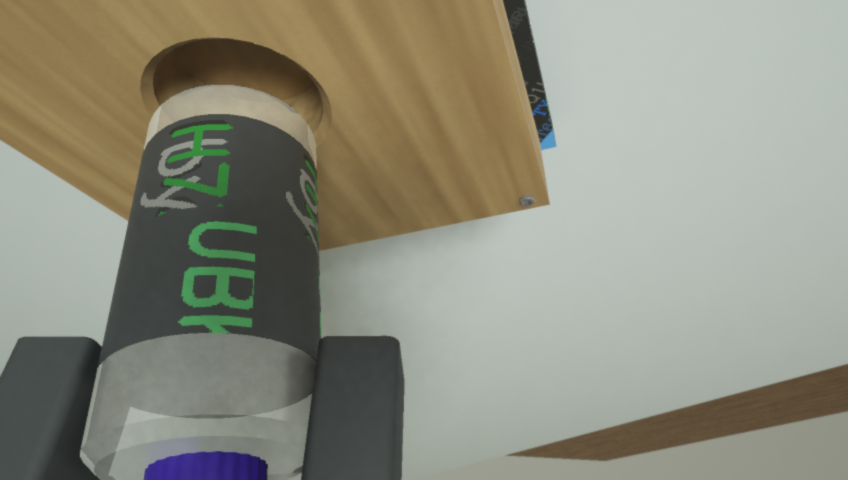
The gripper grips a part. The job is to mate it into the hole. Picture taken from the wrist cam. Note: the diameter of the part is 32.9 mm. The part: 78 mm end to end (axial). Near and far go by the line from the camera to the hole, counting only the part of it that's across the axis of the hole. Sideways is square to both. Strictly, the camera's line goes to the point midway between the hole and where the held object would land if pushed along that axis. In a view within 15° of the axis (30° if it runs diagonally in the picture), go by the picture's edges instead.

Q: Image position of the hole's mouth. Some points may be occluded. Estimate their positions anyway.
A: (239,110)
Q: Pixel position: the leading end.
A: (235,142)
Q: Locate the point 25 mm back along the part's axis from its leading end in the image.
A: (227,239)
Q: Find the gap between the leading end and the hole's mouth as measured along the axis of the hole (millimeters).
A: 8.4
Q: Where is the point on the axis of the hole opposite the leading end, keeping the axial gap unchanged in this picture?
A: (234,141)
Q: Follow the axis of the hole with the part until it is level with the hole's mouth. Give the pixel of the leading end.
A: (240,111)
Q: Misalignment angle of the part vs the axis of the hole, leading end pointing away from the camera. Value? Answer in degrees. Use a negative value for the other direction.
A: 8
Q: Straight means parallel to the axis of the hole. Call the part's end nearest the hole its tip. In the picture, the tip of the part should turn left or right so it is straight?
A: right
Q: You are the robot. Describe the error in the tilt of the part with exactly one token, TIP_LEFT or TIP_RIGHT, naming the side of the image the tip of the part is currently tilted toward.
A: TIP_LEFT
